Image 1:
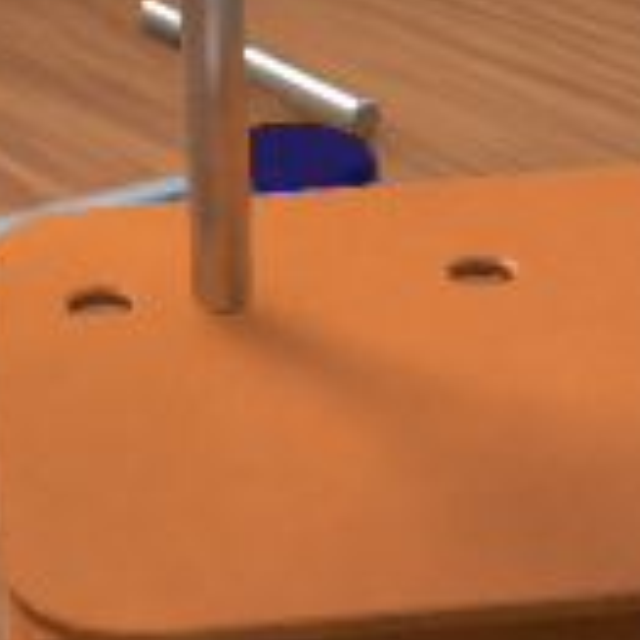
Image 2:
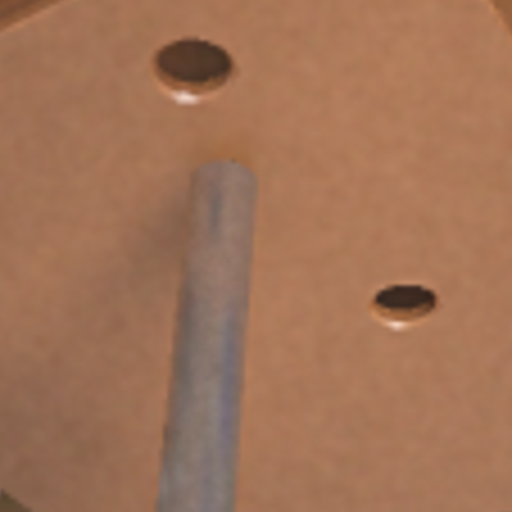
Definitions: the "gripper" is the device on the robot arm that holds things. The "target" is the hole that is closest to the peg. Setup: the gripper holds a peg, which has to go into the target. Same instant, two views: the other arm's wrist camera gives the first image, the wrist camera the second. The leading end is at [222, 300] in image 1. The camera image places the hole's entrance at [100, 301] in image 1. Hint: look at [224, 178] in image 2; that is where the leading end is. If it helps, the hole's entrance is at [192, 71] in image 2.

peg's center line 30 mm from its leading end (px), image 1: [213, 62]
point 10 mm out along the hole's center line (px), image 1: [95, 224]
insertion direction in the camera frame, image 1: [0.05, 0.93, 0.36]
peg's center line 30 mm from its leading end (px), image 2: [203, 420]
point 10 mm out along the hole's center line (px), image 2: [187, 145]
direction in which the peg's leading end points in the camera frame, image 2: [-0.01, -0.80, 0.60]
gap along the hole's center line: 1 mm
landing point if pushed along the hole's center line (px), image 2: [224, 170]
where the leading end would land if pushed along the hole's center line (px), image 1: [223, 310]
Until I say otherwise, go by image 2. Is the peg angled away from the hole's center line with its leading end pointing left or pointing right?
right
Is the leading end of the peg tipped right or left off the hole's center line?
right
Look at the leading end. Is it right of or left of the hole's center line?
right
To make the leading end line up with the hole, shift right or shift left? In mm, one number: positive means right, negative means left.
-4
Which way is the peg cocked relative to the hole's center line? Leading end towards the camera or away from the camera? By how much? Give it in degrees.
towards, 1°
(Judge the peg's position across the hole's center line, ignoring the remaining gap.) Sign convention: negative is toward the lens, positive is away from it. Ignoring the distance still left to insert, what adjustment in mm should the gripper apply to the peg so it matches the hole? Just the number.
-15
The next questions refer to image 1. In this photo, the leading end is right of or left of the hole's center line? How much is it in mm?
right, 15 mm
